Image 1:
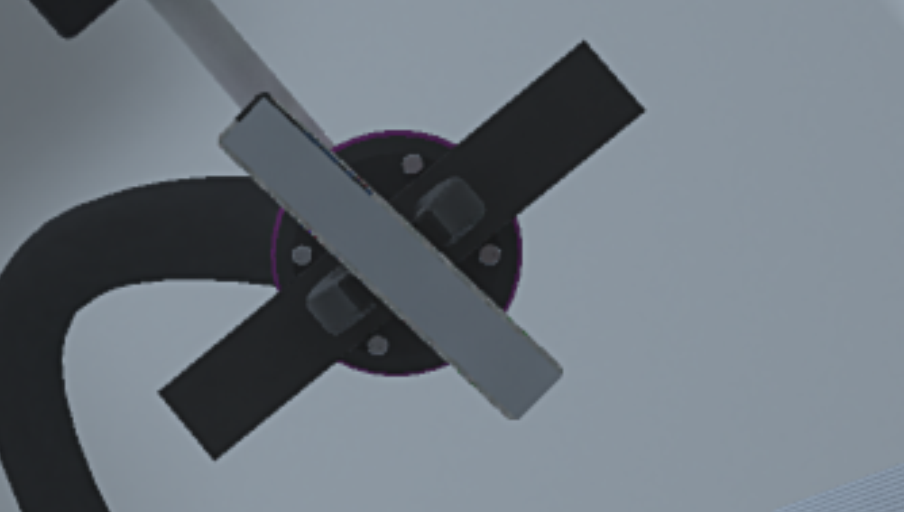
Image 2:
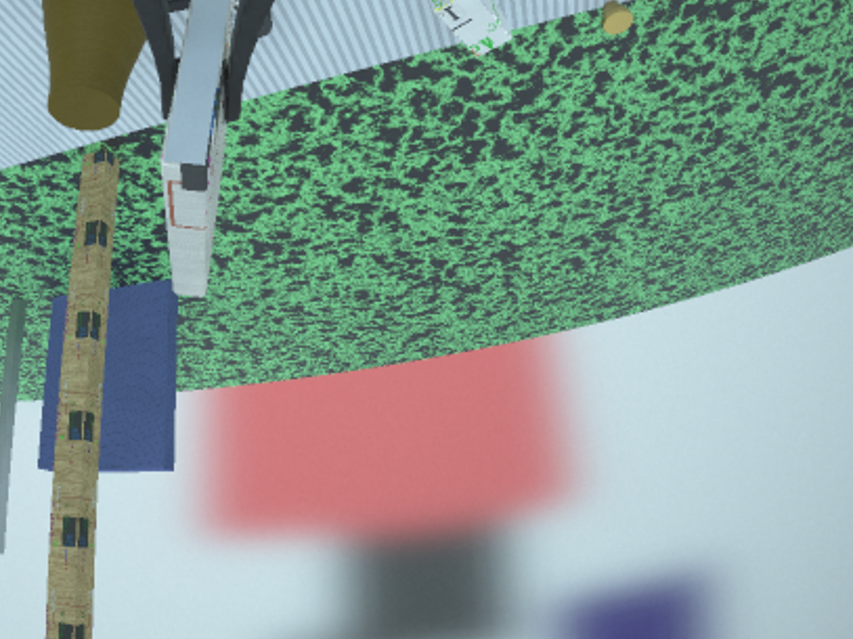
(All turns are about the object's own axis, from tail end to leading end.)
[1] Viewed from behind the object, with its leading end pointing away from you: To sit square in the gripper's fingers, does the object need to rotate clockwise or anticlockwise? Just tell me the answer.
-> anticlockwise
